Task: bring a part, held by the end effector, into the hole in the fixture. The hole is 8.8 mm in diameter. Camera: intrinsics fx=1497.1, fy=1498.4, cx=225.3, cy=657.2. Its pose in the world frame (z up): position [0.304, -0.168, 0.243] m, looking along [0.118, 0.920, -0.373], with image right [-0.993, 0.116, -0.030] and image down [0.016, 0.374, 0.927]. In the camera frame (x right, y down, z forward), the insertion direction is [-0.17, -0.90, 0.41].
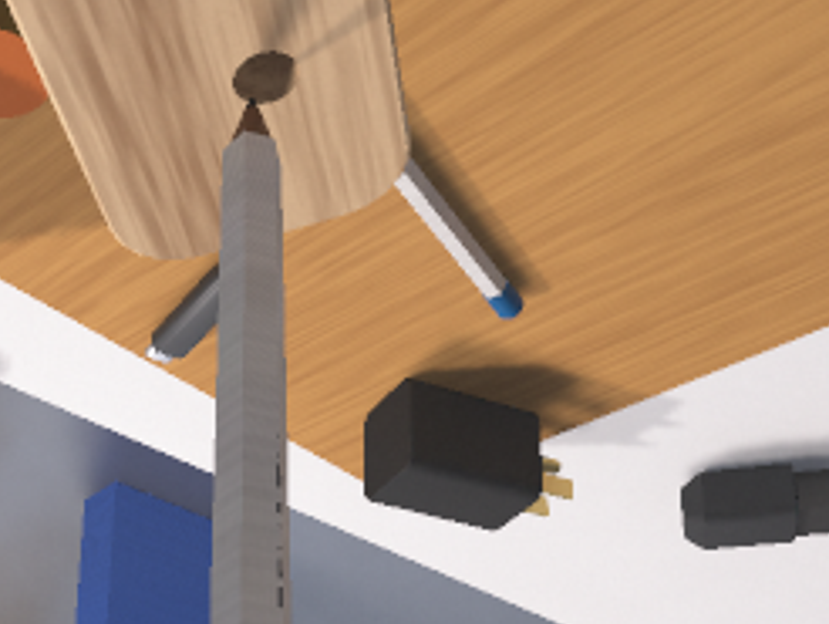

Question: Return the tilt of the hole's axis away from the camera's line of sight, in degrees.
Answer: 46°
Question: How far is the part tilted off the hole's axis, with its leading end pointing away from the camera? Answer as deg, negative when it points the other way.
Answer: 19
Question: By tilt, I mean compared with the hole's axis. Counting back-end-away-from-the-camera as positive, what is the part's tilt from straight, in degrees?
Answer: -19 degrees
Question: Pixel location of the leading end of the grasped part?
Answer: (252,99)
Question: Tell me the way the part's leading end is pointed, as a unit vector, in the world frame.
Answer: [0.05, 0.33, -0.94]
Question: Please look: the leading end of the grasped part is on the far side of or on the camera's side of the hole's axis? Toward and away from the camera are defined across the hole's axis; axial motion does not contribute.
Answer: far side
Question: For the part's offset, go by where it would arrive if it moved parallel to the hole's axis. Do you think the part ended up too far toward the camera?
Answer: No
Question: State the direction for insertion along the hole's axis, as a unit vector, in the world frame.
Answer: [0.20, 0.02, -0.98]
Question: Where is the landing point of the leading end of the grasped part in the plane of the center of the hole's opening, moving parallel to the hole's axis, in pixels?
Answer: (249,88)
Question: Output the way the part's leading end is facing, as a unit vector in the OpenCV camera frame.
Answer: [0.01, -0.75, 0.66]
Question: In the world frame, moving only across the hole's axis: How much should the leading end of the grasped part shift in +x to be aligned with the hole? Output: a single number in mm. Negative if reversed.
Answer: -2.2
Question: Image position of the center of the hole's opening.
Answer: (265,78)
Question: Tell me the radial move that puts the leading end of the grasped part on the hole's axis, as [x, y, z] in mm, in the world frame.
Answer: [-2.2, -1.2, -0.5]
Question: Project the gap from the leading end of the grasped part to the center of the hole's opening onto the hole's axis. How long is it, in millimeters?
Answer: 1.9 mm
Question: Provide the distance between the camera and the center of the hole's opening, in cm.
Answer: 20.7 cm
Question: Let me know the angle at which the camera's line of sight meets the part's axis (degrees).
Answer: 28°
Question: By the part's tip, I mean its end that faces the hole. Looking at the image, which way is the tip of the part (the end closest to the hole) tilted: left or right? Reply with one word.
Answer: right
